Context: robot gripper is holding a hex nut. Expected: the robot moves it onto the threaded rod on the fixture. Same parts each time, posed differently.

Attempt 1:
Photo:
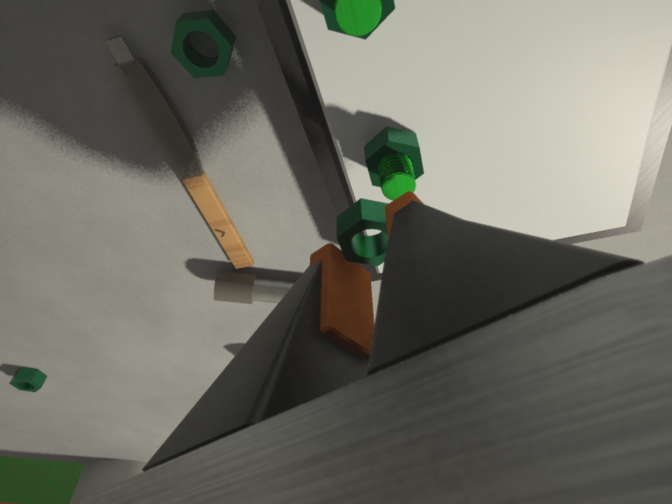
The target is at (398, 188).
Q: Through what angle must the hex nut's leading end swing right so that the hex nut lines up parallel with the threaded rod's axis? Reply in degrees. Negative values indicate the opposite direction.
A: 0.2
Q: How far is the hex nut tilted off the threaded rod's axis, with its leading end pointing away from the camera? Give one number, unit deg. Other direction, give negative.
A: -1.1
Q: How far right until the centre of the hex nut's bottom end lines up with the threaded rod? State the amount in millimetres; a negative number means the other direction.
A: 7.6
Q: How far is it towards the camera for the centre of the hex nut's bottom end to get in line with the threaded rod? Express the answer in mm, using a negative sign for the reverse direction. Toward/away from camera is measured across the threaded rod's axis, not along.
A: 3.7

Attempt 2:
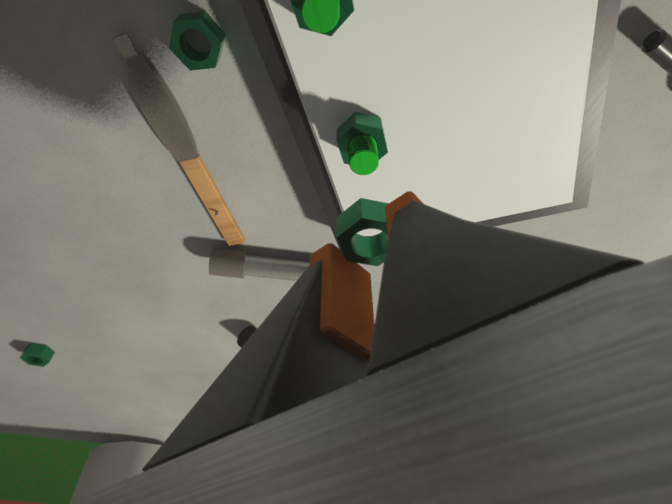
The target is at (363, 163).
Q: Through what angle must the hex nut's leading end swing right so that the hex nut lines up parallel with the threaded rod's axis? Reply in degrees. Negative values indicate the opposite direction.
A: 0.0
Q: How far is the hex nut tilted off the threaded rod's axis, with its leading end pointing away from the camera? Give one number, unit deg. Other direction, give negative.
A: 0.0
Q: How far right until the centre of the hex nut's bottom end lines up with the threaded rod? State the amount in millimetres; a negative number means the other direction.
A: 0.0
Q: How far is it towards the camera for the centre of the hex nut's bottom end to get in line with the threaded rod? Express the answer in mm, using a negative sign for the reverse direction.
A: 0.0

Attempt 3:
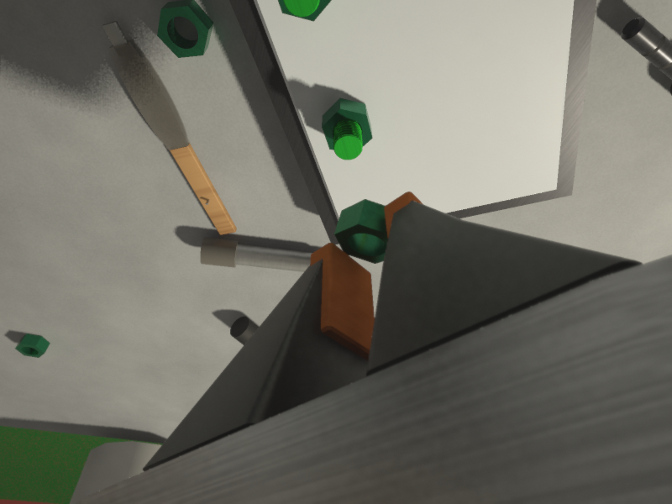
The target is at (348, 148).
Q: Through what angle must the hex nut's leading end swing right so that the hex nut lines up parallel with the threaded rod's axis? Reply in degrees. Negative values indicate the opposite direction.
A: -15.2
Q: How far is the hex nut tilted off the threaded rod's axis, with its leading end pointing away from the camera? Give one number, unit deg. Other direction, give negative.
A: -12.1
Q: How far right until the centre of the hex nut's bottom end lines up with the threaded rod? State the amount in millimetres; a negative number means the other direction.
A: -5.0
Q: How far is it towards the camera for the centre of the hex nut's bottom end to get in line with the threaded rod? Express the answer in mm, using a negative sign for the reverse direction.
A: 1.2

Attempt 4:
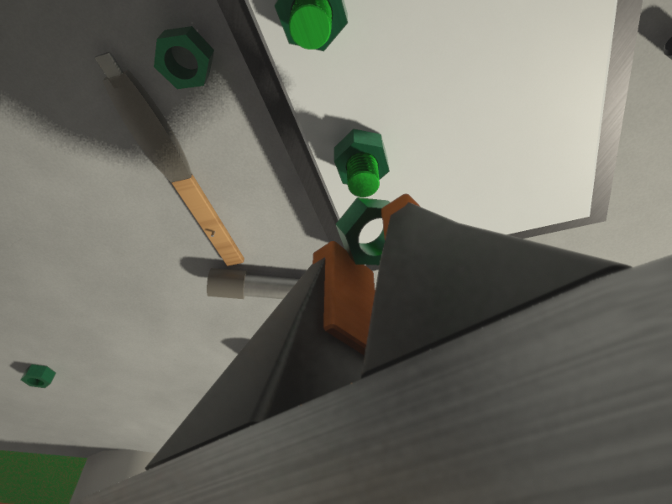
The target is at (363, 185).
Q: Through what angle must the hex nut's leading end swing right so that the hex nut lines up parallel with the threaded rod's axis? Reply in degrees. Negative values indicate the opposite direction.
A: 19.2
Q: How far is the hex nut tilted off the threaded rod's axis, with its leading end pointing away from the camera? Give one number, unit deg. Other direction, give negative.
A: 18.1
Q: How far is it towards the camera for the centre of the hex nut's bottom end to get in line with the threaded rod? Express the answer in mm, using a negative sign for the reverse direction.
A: 1.5

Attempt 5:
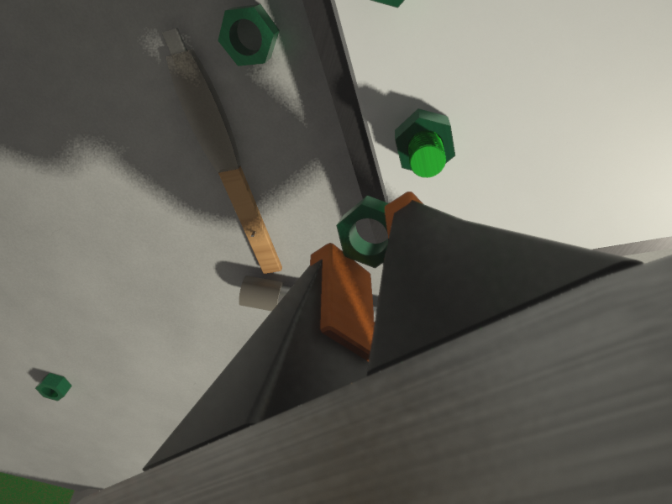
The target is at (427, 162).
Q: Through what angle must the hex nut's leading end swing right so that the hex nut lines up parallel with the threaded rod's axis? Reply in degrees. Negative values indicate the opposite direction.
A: -7.0
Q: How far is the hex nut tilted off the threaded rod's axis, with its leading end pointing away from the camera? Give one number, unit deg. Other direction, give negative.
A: 12.7
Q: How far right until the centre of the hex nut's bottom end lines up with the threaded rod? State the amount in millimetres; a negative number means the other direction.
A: 12.1
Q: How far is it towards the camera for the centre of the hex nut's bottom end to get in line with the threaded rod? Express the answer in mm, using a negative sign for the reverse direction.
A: 11.9
